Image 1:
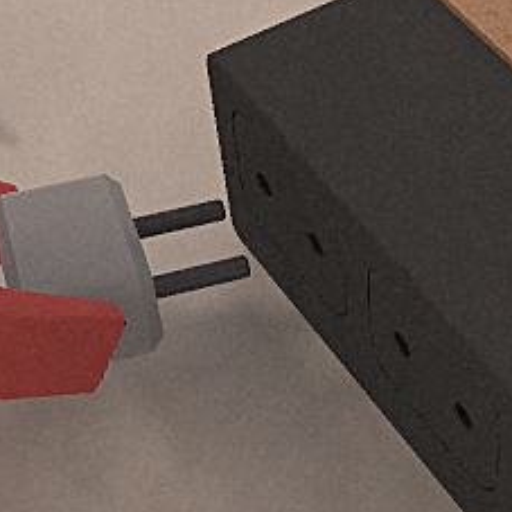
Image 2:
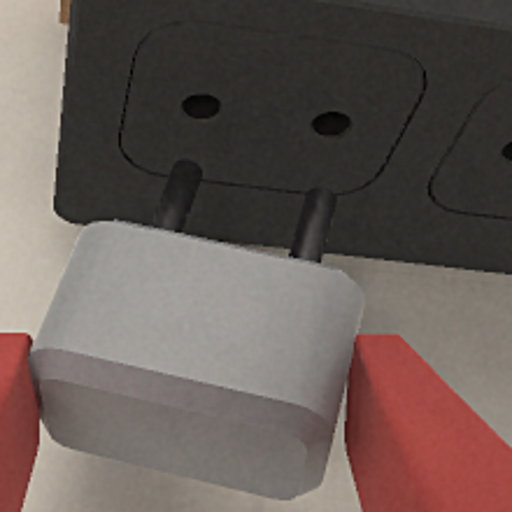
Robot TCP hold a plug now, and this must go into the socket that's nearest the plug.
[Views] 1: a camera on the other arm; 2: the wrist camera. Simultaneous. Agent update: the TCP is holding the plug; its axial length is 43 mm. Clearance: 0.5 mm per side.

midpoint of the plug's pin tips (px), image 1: [235, 236]
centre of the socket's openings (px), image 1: [289, 214]
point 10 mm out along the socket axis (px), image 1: [244, 236]
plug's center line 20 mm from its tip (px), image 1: [132, 260]
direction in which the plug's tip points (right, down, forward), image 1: [0.93, -0.24, 0.29]
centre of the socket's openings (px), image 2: [266, 117]
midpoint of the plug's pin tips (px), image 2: [254, 182]
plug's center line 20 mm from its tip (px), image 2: [219, 293]
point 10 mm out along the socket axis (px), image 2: [268, 173]
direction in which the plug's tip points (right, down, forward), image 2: [0.26, -0.82, 0.51]
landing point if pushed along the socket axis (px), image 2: [253, 119]
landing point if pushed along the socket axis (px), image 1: [284, 212]
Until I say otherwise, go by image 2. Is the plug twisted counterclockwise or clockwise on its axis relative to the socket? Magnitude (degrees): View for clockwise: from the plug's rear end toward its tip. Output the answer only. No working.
11 degrees counterclockwise
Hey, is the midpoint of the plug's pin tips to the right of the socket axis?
no
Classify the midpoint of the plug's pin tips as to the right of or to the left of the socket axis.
left
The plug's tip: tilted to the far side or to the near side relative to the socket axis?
far side
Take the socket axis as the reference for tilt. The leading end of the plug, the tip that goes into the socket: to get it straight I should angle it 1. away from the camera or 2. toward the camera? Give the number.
2
